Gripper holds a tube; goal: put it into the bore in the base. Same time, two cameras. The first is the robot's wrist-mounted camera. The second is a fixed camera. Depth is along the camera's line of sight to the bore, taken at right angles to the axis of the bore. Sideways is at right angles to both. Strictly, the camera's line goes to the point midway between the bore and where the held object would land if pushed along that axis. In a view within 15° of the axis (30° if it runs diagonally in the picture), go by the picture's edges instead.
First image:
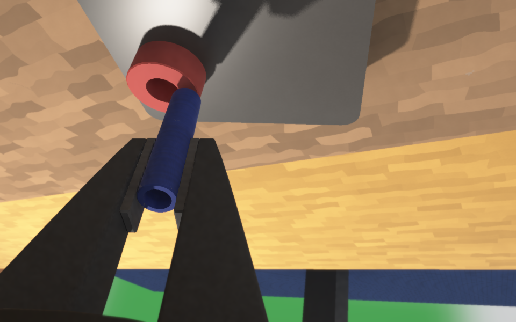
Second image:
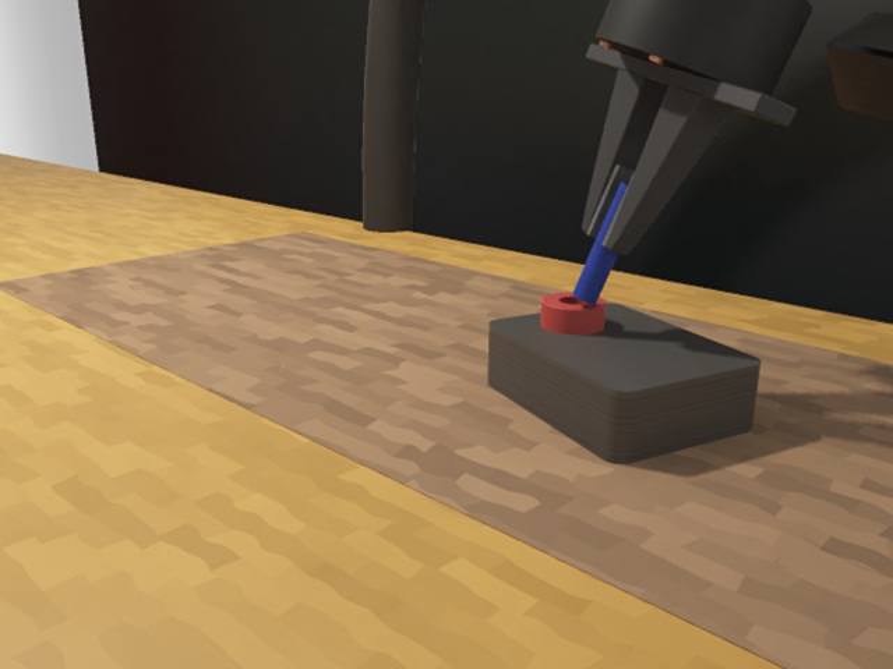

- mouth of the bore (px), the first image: (163, 90)
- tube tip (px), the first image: (186, 101)
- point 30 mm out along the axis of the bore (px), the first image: (135, 164)
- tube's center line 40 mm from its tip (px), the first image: (162, 181)
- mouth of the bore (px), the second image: (573, 300)
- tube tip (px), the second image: (584, 298)
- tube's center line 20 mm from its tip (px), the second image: (605, 251)
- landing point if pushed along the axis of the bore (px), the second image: (583, 306)
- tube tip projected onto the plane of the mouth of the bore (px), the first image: (188, 94)
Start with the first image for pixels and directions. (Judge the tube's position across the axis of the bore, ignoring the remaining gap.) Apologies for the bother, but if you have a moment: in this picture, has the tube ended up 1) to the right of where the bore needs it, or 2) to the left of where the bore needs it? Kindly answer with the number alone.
1
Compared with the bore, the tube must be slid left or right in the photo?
Left
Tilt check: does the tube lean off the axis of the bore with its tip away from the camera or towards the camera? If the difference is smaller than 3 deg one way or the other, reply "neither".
away
